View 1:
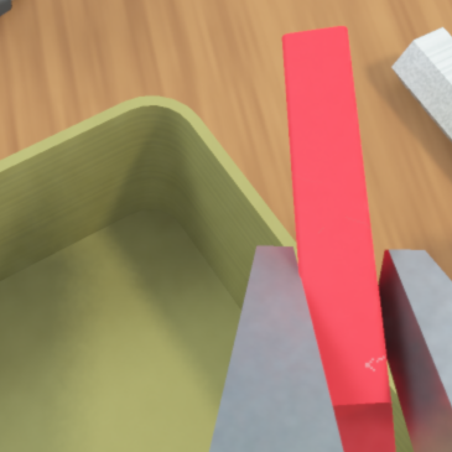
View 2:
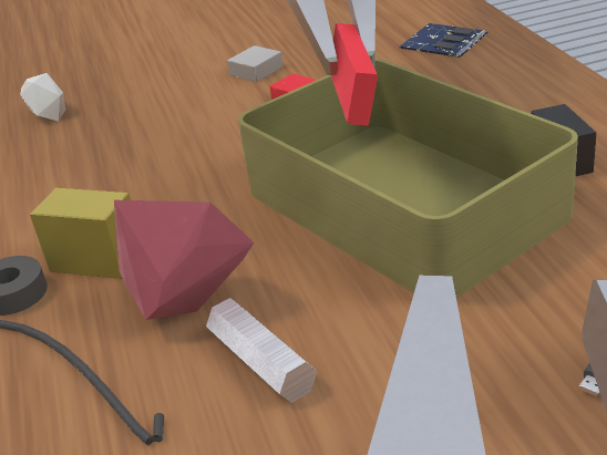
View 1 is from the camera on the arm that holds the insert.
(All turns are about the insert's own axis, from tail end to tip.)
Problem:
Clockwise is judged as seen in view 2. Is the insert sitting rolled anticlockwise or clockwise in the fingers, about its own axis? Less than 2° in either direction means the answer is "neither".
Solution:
Clockwise

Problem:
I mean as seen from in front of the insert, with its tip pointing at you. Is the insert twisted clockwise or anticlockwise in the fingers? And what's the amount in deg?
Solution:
Clockwise, 15.0°

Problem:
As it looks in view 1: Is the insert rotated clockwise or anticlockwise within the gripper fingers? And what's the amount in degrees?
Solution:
Anticlockwise, 15.0°

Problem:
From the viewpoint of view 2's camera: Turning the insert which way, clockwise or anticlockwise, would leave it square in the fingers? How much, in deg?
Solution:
Anticlockwise, 15.0°
